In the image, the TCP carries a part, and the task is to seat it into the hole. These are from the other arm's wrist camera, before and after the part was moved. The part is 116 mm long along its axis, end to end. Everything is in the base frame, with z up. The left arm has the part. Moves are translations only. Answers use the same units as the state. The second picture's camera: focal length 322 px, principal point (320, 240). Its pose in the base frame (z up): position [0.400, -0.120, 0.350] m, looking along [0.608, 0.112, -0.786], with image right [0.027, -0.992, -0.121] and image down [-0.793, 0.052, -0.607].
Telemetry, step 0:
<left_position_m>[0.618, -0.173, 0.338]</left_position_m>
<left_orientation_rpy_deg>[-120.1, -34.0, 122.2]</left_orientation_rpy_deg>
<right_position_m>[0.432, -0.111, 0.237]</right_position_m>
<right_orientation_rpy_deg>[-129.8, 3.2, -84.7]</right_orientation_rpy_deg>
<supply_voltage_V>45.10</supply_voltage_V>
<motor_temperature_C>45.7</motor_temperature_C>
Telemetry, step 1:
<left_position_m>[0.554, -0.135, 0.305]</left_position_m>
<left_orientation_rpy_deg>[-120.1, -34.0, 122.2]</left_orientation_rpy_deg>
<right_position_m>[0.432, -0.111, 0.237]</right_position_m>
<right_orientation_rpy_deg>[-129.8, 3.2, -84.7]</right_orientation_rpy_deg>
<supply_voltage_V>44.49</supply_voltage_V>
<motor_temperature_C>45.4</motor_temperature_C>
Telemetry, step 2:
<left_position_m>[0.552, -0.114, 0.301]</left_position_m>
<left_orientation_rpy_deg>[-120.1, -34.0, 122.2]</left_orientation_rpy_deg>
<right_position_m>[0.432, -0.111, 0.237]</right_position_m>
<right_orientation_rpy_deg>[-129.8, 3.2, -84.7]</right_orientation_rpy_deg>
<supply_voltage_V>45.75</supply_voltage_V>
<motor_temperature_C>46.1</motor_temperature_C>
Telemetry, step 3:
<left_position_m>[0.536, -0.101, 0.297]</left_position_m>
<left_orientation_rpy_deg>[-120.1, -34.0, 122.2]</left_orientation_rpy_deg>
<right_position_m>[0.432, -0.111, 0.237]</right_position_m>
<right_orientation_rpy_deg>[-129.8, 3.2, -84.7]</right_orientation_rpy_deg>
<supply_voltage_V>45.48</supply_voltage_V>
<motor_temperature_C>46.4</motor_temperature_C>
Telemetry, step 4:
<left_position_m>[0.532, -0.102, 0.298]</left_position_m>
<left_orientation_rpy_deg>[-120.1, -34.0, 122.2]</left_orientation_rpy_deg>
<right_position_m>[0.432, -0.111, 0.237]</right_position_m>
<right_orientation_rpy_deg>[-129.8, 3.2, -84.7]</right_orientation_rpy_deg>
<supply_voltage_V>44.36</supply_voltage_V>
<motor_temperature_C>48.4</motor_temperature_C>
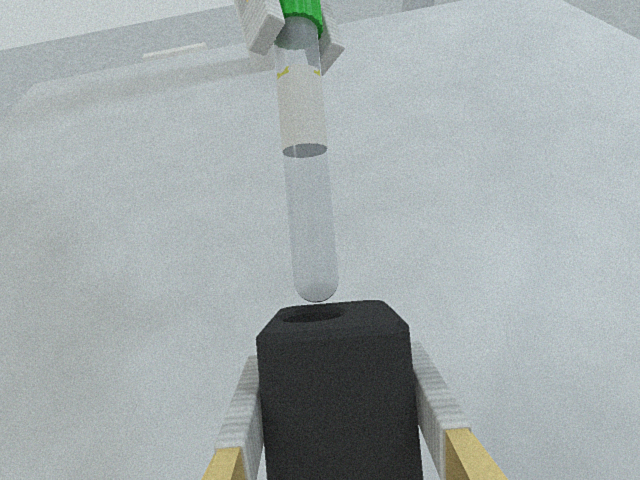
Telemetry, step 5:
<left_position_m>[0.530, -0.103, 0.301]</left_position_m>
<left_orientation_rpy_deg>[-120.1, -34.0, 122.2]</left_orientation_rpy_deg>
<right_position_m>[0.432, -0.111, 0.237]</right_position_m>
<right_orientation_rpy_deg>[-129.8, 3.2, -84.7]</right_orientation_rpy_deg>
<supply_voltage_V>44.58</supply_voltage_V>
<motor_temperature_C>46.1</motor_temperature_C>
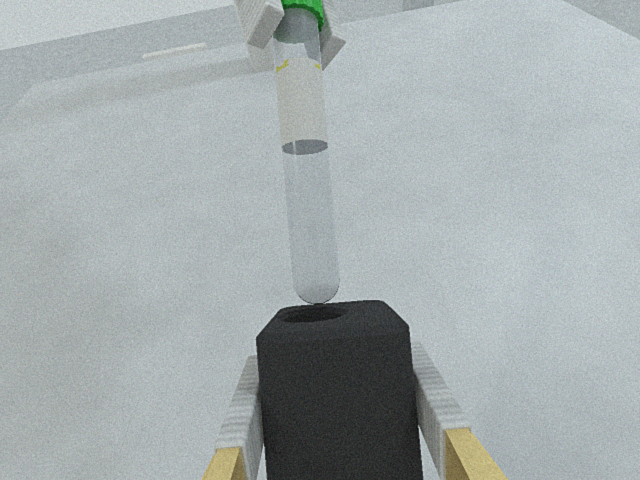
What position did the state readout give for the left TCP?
[0.530, -0.103, 0.301]
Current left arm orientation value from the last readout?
[-120.1, -34.0, 122.2]
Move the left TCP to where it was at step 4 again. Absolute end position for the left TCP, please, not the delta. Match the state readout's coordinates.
[0.532, -0.102, 0.298]
